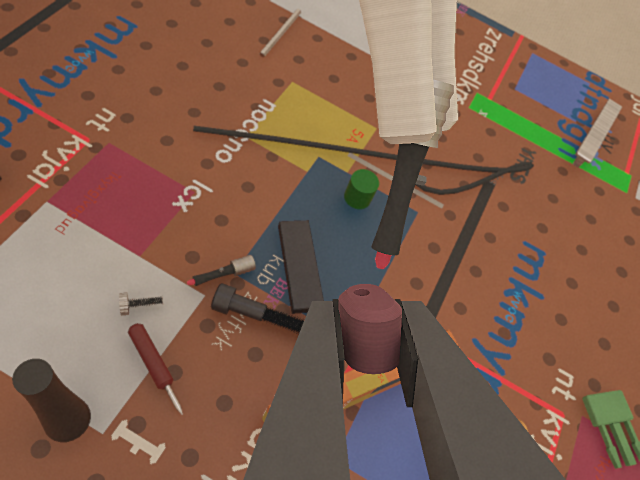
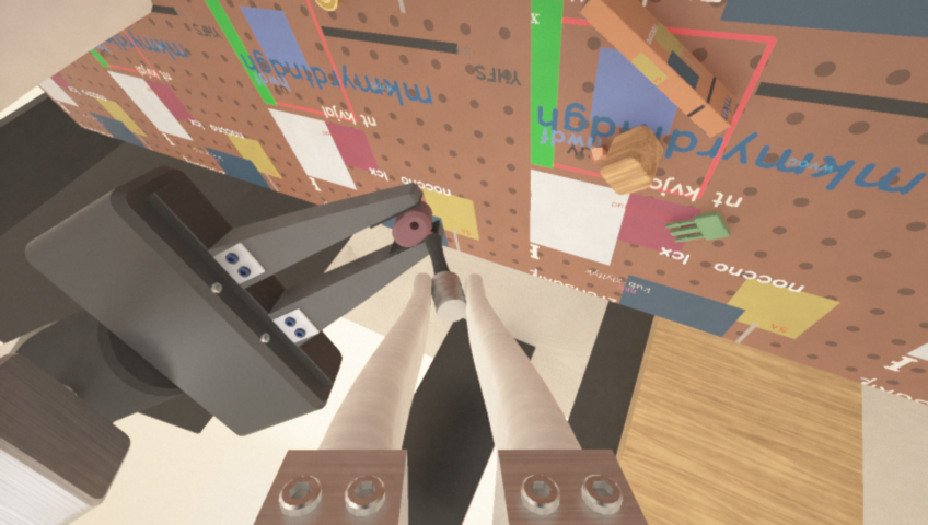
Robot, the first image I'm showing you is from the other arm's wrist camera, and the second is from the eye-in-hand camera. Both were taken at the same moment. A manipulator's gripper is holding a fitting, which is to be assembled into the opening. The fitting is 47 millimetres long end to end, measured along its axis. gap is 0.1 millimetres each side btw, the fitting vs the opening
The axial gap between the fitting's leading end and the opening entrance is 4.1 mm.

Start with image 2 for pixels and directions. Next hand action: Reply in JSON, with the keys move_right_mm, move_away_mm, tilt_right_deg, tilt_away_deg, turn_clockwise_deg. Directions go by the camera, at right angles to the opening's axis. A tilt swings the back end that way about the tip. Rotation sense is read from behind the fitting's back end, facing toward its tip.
{"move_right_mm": -7.5, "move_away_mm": -0.9, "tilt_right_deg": -12, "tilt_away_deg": -8, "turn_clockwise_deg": 0}
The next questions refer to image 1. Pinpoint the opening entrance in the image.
(361, 292)
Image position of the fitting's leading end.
(380, 267)
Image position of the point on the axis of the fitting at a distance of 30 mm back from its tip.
(412, 152)
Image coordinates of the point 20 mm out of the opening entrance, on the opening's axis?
(363, 215)
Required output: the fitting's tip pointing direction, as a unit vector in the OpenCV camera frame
[-0.23, 0.94, 0.26]
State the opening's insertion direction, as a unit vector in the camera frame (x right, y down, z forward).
[0.01, 0.93, 0.36]
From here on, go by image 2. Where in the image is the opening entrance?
(414, 225)
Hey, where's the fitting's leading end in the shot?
(431, 233)
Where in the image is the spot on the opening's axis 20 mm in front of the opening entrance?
(410, 246)
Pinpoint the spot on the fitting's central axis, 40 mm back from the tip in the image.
(448, 297)
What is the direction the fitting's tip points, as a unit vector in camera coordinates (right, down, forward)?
[-0.21, -0.60, 0.77]
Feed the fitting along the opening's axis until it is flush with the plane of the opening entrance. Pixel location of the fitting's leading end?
(431, 230)
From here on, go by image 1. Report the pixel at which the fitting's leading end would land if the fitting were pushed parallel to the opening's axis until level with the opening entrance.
(379, 282)
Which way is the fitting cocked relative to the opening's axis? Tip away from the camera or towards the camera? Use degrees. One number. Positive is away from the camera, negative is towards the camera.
-6.8
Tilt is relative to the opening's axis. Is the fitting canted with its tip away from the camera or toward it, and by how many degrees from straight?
Tip toward the camera, 6.8°
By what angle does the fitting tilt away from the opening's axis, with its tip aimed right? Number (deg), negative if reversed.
-12.9
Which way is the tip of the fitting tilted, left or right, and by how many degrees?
Left, 12.9 degrees
